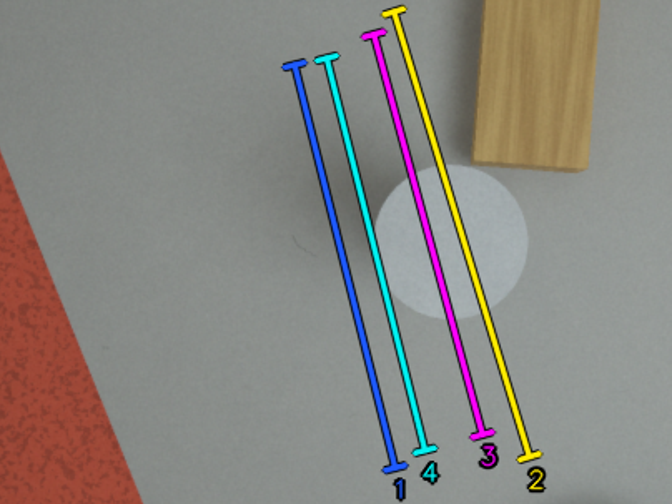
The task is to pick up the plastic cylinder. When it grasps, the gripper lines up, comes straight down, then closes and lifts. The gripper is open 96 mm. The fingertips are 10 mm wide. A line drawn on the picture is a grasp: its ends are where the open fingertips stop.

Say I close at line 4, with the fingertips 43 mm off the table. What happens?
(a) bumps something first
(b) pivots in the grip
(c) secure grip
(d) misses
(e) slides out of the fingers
e
